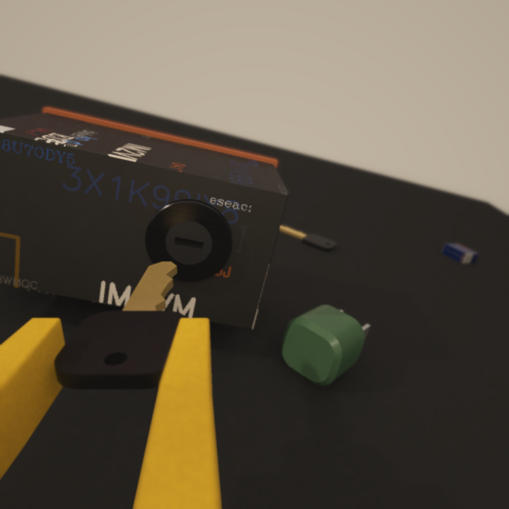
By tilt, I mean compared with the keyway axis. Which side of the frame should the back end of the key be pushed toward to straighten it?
Right

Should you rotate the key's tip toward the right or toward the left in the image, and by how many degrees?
Toward the left, 3°

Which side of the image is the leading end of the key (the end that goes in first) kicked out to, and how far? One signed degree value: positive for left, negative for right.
-3°

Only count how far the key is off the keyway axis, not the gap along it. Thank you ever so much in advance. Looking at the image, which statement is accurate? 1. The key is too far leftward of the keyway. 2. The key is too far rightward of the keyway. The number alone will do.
1

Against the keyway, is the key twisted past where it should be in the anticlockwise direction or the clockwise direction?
anticlockwise

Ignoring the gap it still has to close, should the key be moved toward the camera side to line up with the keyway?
Yes

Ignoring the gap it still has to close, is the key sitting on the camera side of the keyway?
No
